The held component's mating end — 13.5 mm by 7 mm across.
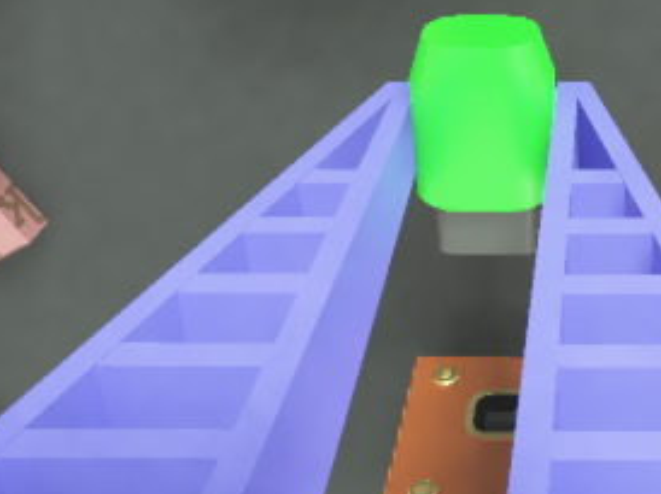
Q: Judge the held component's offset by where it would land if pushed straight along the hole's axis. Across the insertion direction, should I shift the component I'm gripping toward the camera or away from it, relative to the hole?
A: I should shift it away from the camera.
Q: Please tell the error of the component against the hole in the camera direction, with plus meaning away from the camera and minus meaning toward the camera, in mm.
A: -2 mm
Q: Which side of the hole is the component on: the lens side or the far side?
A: the lens side
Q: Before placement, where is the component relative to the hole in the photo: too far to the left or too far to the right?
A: It's too far to the left.
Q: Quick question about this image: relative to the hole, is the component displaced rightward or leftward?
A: It's displaced leftward.
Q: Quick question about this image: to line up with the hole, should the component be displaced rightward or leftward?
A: It should be displaced rightward.
